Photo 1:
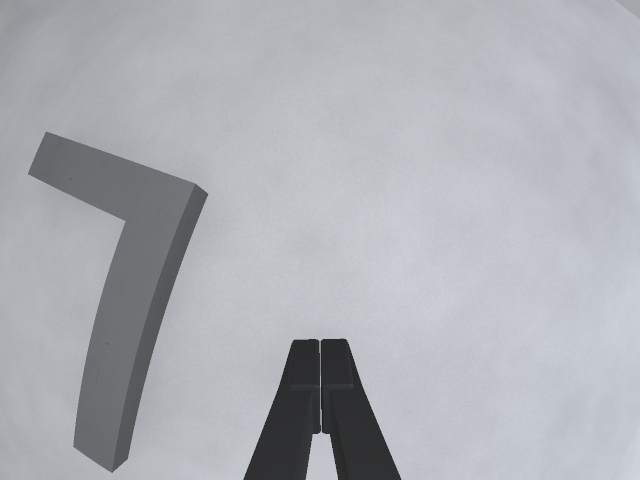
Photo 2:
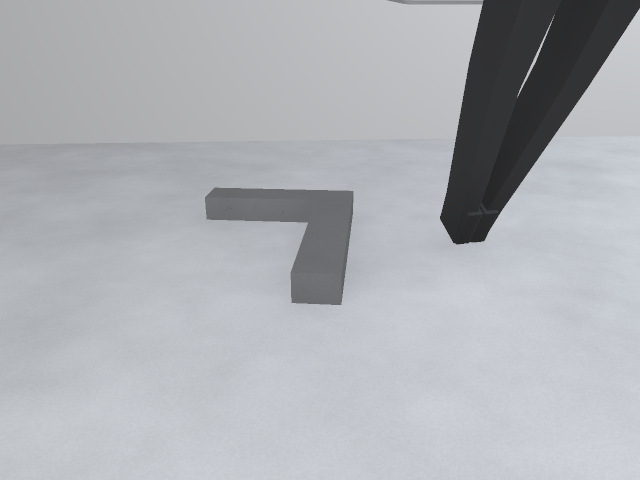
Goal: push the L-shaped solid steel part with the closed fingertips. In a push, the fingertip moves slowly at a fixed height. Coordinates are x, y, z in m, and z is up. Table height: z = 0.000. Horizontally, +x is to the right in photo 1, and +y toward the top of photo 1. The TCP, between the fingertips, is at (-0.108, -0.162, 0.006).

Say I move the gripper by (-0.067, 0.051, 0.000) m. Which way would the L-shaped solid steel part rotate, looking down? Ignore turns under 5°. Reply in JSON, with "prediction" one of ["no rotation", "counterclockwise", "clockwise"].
{"prediction": "counterclockwise"}
